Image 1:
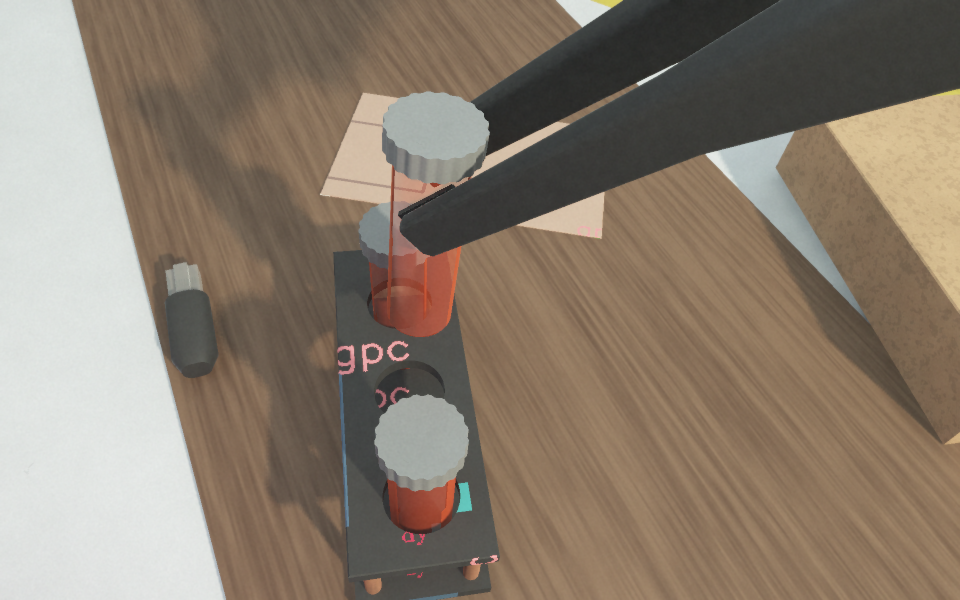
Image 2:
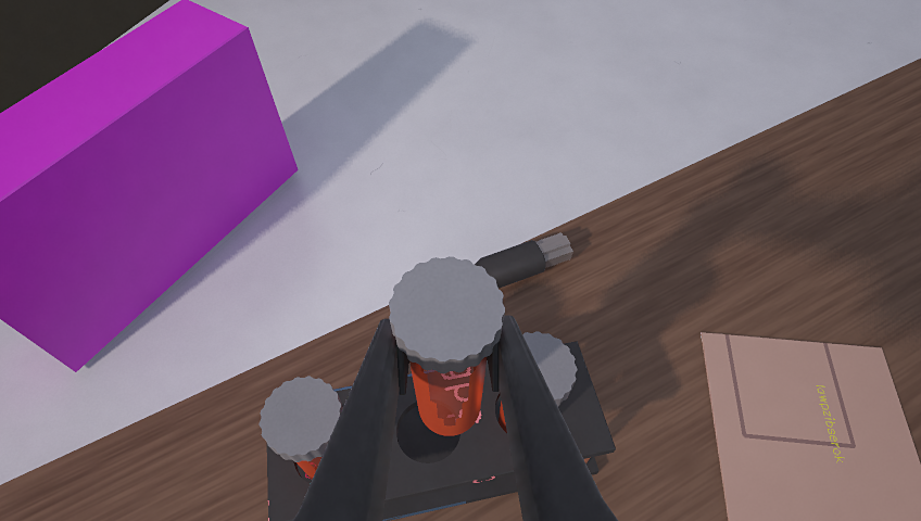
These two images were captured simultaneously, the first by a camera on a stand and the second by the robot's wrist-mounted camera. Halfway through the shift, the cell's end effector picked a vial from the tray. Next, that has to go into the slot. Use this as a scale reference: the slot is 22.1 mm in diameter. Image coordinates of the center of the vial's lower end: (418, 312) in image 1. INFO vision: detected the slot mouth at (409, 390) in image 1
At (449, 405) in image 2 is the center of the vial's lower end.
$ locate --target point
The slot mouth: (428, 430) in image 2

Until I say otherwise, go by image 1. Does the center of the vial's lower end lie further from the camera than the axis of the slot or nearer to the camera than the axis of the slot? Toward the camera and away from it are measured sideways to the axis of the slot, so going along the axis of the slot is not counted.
Further

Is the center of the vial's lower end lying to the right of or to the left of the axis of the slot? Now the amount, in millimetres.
3.0 mm right

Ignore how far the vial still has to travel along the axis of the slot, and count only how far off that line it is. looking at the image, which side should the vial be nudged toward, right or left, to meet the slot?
left

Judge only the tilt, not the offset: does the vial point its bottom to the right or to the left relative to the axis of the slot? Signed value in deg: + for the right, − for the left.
-3

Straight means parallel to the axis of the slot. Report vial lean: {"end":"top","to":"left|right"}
{"end":"top","to":"right"}
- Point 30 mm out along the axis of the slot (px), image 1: (408, 335)
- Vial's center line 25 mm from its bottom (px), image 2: (448, 377)
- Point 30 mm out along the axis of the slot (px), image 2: (423, 398)
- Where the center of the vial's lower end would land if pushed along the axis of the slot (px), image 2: (451, 436)
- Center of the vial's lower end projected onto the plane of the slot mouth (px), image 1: (419, 369)

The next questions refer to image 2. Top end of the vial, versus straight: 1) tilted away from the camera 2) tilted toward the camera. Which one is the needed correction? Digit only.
1

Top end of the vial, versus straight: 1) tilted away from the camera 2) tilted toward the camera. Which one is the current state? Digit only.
2
